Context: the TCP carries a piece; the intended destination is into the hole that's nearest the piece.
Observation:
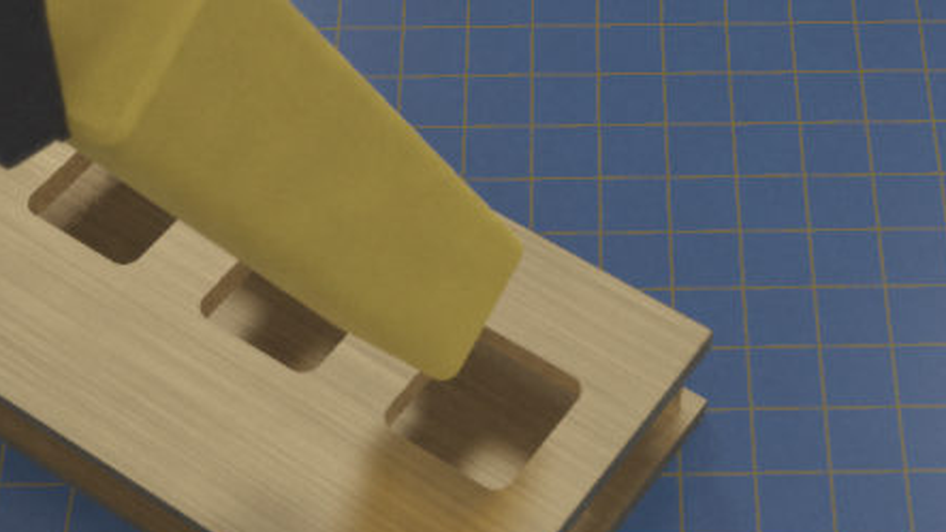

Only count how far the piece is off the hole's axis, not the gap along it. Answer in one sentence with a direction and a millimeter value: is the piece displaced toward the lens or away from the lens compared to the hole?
It is displaced 7.9 mm away from the lens.
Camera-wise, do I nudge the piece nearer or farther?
nearer
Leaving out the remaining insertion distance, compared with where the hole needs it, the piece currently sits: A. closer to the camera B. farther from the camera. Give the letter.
B
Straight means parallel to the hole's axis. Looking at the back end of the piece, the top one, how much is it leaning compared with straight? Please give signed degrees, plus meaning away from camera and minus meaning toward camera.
-13°
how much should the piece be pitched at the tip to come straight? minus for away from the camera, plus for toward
+13°
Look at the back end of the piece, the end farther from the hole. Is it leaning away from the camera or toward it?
Toward it
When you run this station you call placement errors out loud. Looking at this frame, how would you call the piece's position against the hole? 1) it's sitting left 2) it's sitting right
1
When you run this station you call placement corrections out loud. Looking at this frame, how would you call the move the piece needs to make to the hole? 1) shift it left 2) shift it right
2
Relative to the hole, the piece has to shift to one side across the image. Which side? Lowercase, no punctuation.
right
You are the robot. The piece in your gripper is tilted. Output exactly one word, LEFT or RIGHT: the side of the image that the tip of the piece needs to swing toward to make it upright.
LEFT
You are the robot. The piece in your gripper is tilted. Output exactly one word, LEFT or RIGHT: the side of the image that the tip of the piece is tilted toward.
RIGHT
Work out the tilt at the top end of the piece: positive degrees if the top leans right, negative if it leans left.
-20°
